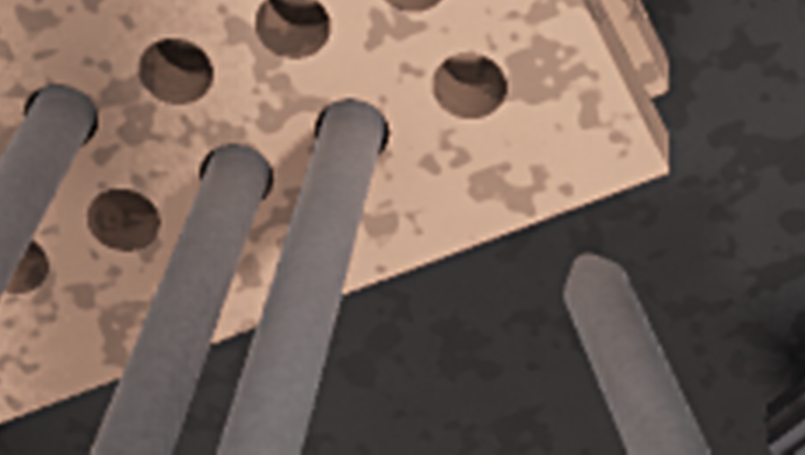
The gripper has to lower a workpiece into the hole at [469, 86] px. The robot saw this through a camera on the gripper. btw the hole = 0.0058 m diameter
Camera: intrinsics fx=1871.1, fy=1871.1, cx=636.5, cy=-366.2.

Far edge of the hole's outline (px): (465, 119)
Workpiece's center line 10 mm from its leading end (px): (623, 350)
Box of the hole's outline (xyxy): [431, 52, 507, 119]
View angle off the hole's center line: 32°
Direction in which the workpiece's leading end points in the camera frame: [-0.29, -0.28, 0.92]
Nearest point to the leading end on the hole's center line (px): (459, 141)
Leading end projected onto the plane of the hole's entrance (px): (589, 204)
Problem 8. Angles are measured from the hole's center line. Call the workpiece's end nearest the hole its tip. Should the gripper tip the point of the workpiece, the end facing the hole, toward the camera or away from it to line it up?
Toward the camera
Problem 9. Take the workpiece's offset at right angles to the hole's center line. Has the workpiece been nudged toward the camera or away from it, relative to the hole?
Away from it
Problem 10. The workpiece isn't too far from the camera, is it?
Yes, it is.
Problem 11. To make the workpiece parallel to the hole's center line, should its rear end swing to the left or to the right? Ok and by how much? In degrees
17° left
